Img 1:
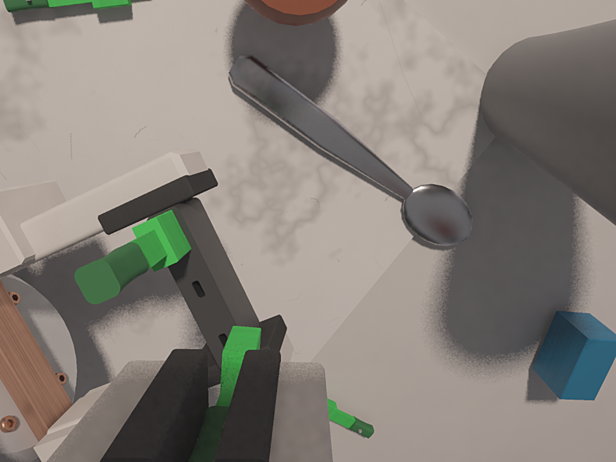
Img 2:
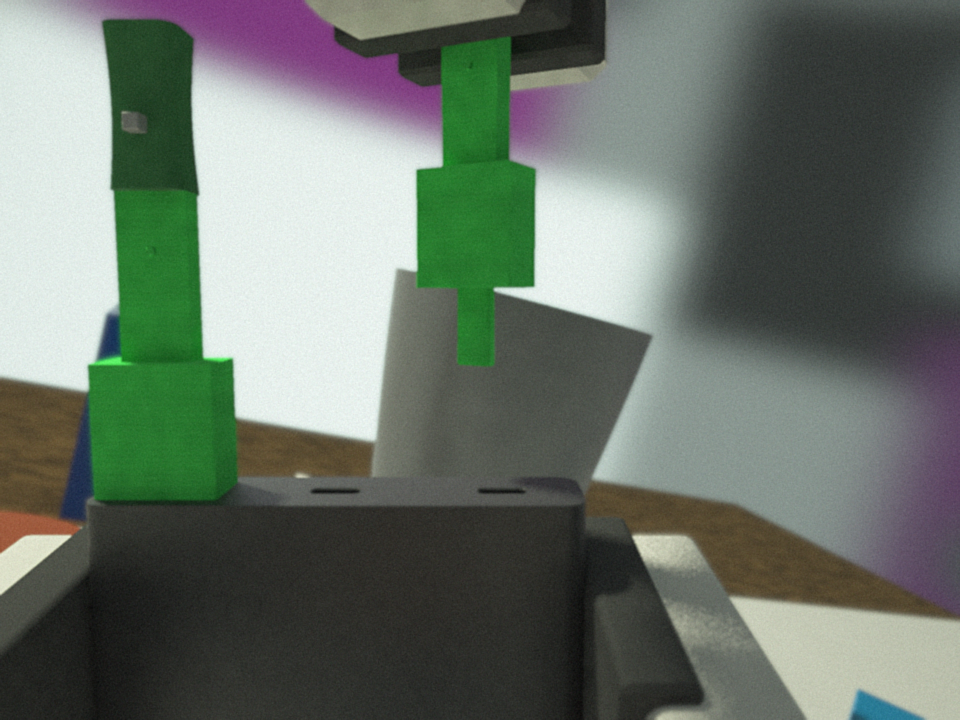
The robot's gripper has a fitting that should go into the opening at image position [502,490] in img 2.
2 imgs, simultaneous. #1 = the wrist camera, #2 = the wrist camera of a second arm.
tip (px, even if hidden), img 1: [249, 335]
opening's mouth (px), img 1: [224, 341]
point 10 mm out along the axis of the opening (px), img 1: [218, 358]
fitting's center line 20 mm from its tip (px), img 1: [238, 375]
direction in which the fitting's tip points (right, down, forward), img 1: [0.00, -0.17, 0.98]
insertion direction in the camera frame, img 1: [0.00, -0.17, 0.98]
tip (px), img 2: [475, 365]
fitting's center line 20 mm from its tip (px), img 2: [475, 179]
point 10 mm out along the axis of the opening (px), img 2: [502, 389]
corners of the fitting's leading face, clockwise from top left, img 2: [456, 364], [462, 363], [495, 365], [489, 366]
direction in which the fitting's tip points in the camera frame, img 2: [0.00, 1.00, 0.10]
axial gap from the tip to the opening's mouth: 11.2 mm
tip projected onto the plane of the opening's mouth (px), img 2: [475, 464]
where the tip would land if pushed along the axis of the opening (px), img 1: [254, 319]

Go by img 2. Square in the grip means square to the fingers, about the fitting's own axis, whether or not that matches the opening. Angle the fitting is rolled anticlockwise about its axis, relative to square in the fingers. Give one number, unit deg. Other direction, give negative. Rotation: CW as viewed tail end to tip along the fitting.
-4

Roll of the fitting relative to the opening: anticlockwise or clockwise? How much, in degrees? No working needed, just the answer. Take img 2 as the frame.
29° clockwise

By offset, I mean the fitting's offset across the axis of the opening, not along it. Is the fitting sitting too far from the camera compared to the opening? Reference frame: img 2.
Yes

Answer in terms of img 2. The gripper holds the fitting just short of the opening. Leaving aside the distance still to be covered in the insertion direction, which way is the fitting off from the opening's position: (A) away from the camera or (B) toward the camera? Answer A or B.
A

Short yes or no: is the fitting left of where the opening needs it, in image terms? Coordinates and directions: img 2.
Yes

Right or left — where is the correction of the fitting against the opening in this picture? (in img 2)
Right

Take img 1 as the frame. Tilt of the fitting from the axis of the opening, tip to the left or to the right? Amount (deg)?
0°

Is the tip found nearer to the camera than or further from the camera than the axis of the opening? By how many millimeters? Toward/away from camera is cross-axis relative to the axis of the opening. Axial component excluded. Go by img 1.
8.9 mm nearer

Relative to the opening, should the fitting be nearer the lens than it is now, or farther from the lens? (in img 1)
Farther
